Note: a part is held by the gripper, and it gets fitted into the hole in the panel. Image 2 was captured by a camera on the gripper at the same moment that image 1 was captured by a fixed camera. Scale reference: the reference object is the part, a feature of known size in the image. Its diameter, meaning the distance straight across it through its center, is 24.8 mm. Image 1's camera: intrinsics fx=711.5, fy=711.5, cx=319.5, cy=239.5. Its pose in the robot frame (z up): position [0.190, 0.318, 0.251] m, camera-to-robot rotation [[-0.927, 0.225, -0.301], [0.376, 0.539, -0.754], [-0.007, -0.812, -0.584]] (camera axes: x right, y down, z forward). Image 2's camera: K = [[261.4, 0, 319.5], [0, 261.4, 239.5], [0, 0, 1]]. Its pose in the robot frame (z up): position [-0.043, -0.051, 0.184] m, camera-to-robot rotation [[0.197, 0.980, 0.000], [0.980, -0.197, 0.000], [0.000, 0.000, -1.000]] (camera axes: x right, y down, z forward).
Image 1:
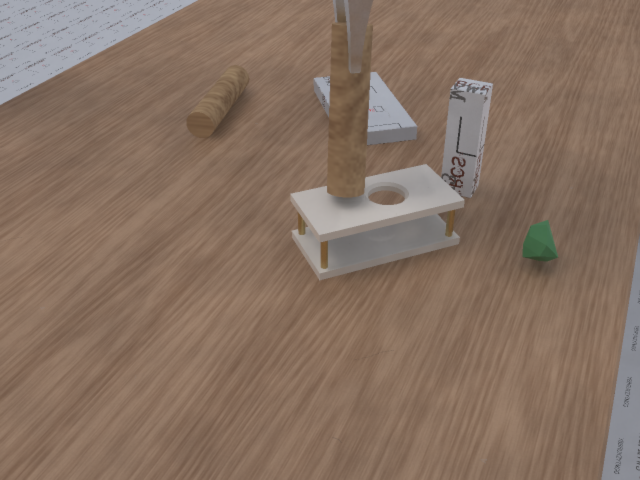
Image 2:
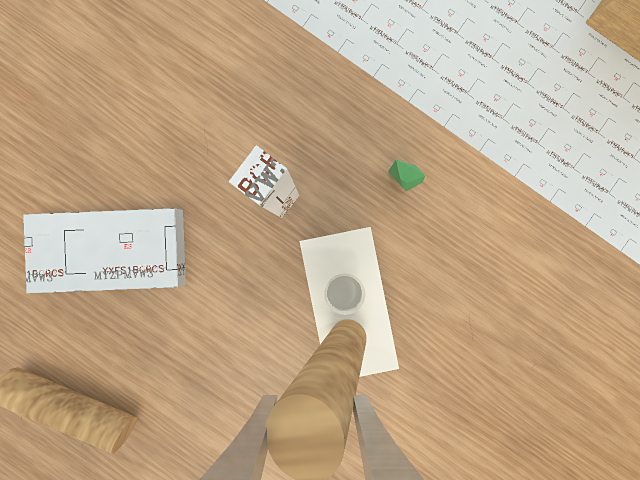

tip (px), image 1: [345, 191]
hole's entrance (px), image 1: [386, 193]
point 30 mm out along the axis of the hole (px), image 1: [389, 153]
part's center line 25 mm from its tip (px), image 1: [347, 154]
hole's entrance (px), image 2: [344, 294]
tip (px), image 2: [348, 337]
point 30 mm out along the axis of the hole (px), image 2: [349, 304]
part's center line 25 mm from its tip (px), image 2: [343, 349]
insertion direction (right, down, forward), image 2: [0.00, 0.00, 1.00]
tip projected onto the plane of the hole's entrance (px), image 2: [347, 334]
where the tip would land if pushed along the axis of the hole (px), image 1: [345, 199]

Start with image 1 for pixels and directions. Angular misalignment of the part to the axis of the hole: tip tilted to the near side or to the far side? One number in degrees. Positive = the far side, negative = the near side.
-14

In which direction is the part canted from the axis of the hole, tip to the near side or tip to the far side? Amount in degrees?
near side, 14°

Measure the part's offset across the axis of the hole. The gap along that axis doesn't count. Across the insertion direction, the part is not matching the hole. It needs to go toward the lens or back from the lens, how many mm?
Back from the lens, 9.2 mm.

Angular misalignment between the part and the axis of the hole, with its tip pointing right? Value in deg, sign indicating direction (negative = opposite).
-1

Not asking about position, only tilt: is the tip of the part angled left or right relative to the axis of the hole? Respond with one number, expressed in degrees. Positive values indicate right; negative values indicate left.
-1
